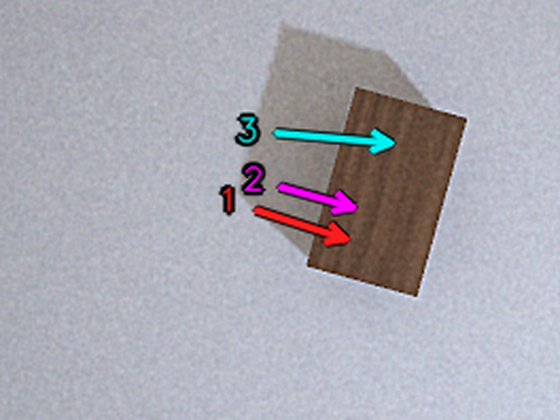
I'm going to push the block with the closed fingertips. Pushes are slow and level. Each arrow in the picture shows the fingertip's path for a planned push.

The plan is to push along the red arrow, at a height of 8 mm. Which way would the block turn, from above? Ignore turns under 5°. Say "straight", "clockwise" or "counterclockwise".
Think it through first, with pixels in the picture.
The push goes from [256, 210] to [345, 238].
In the picture, it goes mostly right.
The center of mass is at [385, 195].
The push's line passes below the center of mass.
Pushing right, below the center of mass, turns it counterclockwise.
Answer: counterclockwise
